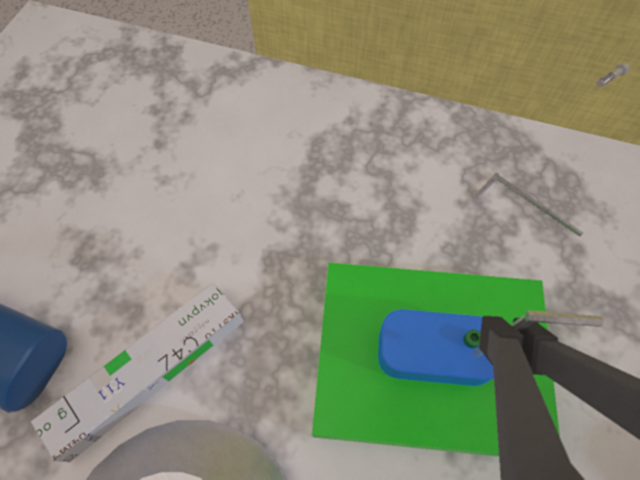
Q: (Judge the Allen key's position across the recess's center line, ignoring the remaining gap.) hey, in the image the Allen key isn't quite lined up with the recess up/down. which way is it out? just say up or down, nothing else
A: down
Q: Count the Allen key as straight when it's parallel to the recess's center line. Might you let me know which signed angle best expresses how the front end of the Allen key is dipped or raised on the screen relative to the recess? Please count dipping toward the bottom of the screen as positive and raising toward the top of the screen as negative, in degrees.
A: -2°
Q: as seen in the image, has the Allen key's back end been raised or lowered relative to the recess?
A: it's been lowered.
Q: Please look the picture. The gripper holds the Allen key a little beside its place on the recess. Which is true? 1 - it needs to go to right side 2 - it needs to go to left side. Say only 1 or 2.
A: 1
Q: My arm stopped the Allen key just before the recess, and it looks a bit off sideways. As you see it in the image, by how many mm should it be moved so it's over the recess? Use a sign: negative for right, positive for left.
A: -2.9 mm
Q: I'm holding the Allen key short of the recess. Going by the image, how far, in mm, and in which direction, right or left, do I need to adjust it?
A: 2.9 mm, right
